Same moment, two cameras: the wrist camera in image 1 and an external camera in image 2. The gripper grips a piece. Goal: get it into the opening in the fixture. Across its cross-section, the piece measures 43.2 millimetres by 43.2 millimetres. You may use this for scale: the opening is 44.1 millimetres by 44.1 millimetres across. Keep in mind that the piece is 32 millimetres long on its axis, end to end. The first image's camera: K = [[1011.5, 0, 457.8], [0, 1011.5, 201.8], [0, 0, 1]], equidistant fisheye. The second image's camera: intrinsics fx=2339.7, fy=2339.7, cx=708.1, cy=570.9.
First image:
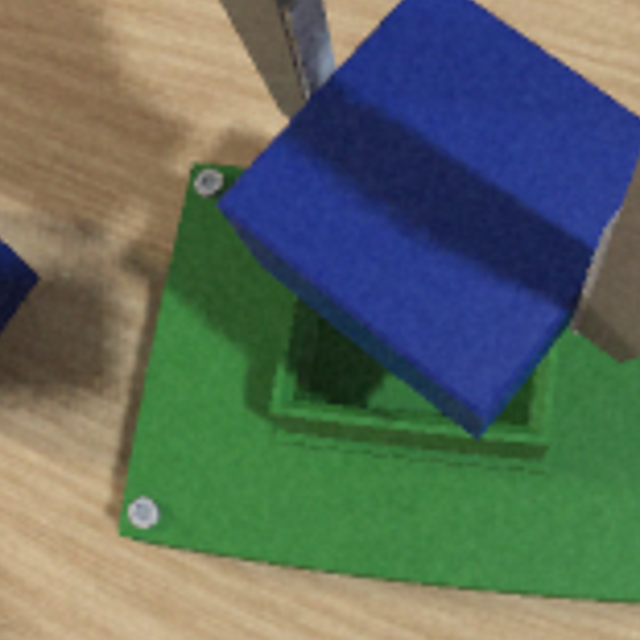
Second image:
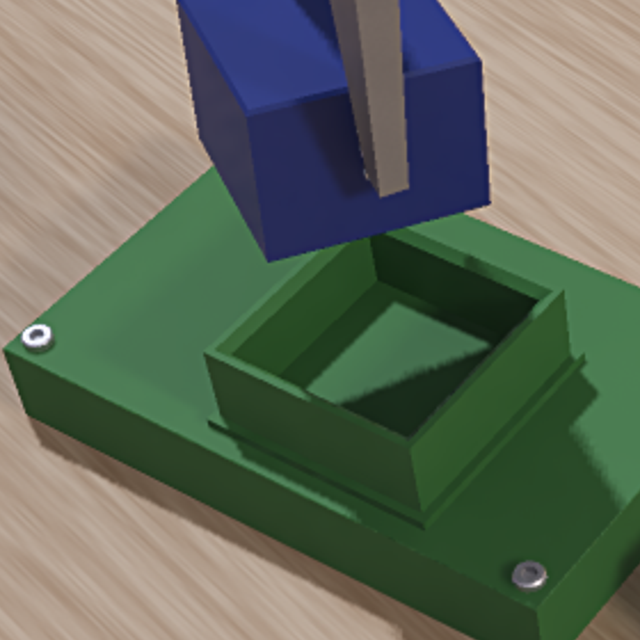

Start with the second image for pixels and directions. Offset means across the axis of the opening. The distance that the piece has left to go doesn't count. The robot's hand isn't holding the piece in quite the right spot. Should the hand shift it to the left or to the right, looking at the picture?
It should shift it to the right.

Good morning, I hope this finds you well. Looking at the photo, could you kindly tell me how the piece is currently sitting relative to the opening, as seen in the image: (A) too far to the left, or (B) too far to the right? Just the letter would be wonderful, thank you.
A

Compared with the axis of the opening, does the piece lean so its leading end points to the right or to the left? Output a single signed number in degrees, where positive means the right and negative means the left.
-4

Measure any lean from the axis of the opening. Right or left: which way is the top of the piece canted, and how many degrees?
Right, 4 degrees

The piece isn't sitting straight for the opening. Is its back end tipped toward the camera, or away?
Away

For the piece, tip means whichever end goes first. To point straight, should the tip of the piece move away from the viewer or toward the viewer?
away

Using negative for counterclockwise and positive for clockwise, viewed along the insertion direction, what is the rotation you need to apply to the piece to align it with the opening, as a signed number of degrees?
-32°

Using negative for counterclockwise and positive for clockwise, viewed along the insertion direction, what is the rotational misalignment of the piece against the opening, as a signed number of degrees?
+32°

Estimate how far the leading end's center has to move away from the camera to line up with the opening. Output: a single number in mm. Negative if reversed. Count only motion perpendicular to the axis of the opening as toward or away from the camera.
-5.8

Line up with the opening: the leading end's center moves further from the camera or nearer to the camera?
Nearer
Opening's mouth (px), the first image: (425, 297)
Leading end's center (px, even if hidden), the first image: (454, 245)
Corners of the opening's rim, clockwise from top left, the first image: (327, 179), (550, 201), (531, 424), (291, 397)
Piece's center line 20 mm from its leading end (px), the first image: (454, 206)
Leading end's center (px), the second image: (342, 173)
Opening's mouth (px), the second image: (385, 320)
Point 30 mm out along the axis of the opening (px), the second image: (363, 205)
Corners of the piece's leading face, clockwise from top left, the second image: (204, 142), (408, 93), (486, 206), (270, 262)
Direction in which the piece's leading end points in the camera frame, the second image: [-0.01, 0.71, 0.70]
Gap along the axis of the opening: 33.5 mm
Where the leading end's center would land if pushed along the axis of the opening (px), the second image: (368, 303)
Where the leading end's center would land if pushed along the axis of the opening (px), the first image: (455, 311)

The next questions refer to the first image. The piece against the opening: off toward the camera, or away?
toward the camera

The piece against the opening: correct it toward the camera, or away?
away
